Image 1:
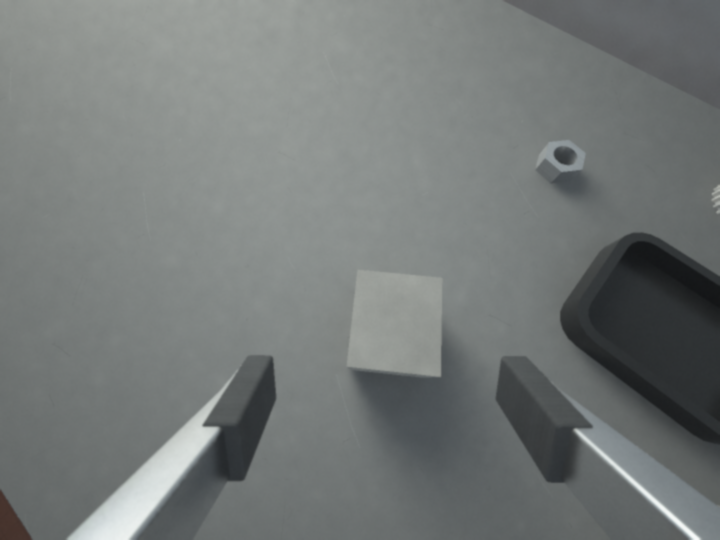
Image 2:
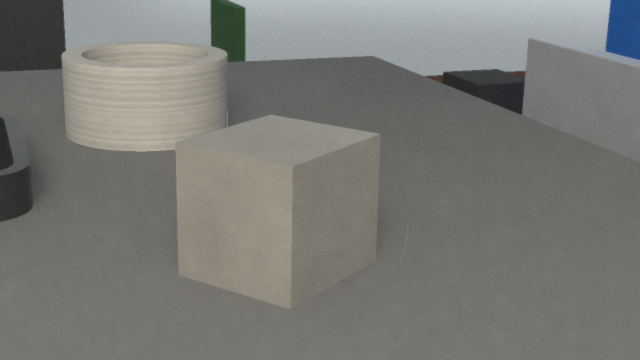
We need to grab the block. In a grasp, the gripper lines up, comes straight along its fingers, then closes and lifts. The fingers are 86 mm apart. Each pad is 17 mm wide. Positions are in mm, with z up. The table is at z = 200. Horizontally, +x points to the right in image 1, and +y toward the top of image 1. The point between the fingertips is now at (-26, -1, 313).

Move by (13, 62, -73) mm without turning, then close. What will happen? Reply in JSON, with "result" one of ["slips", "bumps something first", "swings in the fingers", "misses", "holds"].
{"result": "holds"}
